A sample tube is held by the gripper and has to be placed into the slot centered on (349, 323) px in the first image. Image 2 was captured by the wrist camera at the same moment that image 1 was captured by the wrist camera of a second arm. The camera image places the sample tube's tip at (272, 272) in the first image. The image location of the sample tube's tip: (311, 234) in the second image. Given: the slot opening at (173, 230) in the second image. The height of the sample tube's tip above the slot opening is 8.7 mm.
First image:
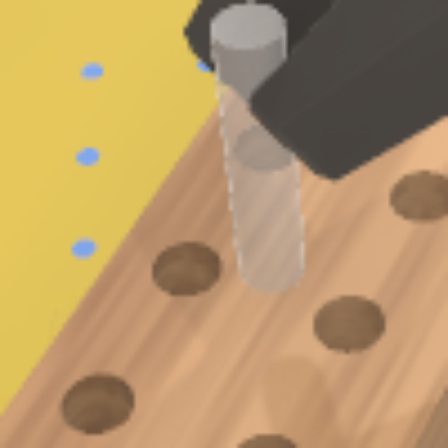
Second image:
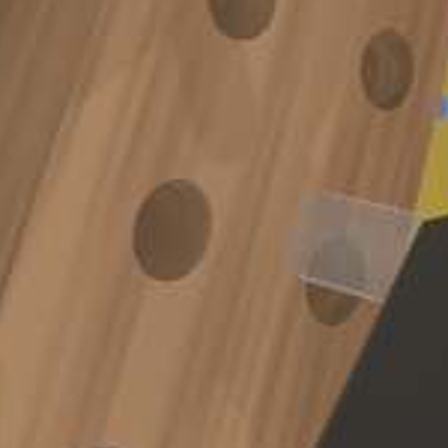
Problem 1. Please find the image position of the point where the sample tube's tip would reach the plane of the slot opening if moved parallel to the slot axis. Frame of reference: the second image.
(247, 227)
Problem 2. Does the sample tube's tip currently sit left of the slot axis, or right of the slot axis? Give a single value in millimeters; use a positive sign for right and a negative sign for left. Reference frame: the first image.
-9
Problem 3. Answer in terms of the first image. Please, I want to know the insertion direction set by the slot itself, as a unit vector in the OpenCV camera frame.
[0.04, 0.60, 0.80]
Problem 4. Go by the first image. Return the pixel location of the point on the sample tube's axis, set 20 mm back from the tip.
(260, 149)
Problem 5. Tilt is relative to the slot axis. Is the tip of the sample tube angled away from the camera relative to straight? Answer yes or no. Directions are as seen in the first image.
no
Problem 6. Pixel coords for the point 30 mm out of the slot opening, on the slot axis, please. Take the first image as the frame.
(334, 161)
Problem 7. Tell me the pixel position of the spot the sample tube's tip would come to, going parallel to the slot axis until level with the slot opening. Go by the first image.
(278, 315)
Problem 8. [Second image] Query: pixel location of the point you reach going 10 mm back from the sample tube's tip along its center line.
(391, 255)
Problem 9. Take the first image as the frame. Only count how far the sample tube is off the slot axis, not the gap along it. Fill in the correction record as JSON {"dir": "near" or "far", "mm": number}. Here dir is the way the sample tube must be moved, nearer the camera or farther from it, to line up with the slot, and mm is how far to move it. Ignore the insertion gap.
{"dir": "near", "mm": 3}
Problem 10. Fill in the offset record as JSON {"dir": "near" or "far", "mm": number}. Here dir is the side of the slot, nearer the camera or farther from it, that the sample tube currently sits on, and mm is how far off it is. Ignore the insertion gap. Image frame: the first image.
{"dir": "far", "mm": 3}
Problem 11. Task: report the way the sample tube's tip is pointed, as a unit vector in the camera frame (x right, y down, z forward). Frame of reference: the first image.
[0.02, 0.68, 0.73]
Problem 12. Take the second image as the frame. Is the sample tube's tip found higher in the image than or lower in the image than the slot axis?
higher
